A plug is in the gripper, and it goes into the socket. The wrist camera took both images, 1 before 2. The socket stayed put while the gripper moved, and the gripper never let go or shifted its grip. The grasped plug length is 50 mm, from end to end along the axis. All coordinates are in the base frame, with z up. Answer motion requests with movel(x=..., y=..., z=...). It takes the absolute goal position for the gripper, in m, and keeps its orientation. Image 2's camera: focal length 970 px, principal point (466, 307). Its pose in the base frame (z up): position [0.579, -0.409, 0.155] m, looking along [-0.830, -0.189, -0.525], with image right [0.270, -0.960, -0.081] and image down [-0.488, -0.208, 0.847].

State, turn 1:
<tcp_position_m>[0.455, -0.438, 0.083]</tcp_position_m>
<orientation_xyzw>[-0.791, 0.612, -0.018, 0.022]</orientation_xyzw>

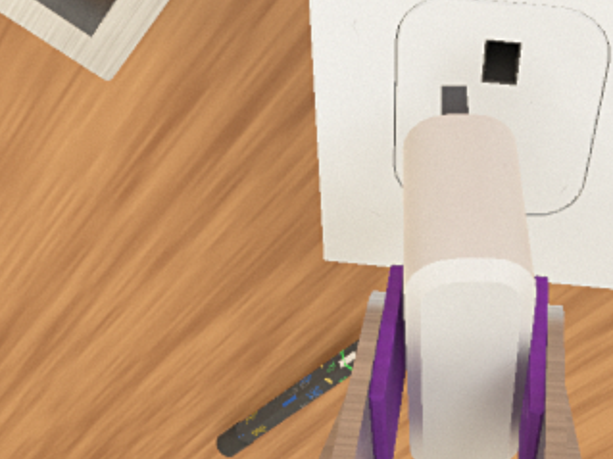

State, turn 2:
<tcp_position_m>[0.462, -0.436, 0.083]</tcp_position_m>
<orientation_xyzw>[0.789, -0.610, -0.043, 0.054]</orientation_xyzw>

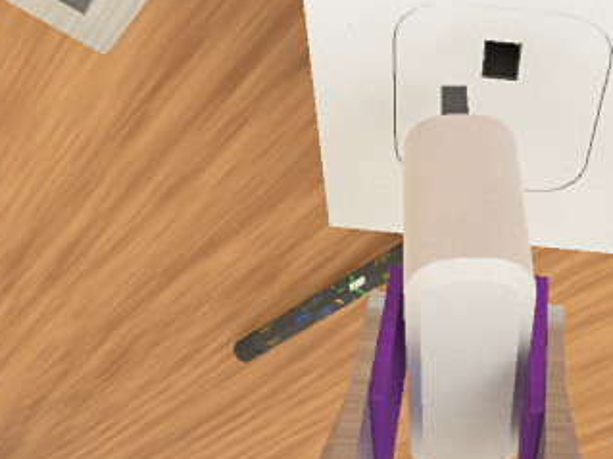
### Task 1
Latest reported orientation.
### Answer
[0.789, -0.610, -0.043, 0.054]
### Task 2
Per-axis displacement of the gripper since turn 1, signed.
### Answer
[0.007, 0.002, 0.000]
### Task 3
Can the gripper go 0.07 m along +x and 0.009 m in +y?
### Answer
movel(x=0.532, y=-0.427, z=0.083)
